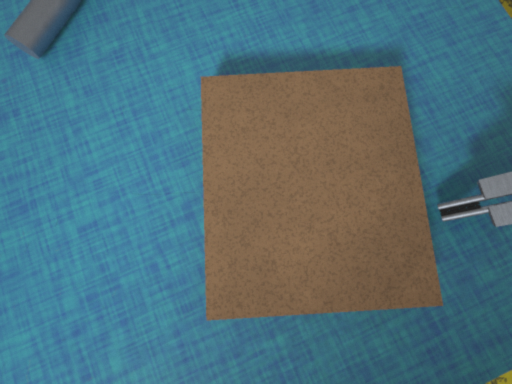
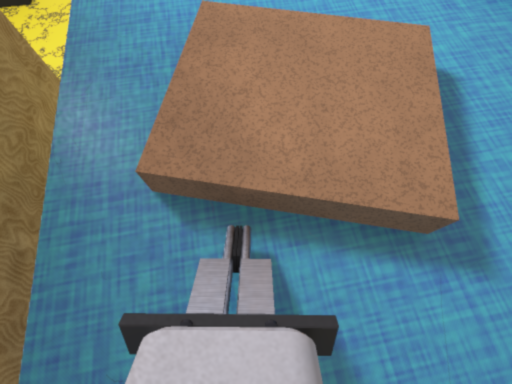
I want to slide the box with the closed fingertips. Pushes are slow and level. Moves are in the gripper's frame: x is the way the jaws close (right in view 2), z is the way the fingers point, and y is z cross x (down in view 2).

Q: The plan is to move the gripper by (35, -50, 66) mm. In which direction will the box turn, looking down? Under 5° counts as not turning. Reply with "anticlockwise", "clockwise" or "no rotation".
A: no rotation
